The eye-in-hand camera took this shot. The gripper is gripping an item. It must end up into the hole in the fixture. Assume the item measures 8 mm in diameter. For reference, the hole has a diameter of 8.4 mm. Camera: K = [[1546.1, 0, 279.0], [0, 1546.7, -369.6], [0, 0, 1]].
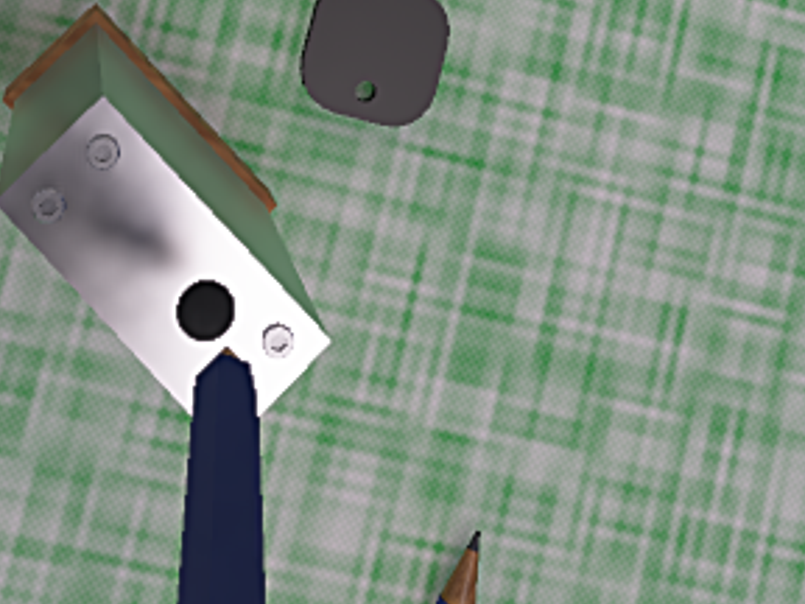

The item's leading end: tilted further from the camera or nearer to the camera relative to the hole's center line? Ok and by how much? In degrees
further, 2.0°
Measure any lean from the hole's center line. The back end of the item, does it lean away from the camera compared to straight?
No
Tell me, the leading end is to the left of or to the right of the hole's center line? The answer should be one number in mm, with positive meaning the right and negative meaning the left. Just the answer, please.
1.3
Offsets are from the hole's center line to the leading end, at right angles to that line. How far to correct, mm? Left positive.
1.3 mm
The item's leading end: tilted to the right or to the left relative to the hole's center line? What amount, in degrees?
right, 5.6°
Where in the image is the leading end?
(227, 348)
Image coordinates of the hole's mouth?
(206, 310)
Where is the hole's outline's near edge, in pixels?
(198, 280)
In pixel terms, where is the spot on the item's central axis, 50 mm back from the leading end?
(223, 526)
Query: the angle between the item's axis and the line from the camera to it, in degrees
18.1°
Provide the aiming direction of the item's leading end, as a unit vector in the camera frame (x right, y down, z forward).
[-0.03, 0.12, 0.99]
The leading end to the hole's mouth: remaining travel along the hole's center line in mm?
15.8 mm
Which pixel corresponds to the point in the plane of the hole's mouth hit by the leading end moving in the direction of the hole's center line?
(216, 309)
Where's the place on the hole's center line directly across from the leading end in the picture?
(216, 350)
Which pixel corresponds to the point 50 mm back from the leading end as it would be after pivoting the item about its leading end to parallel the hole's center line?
(277, 527)
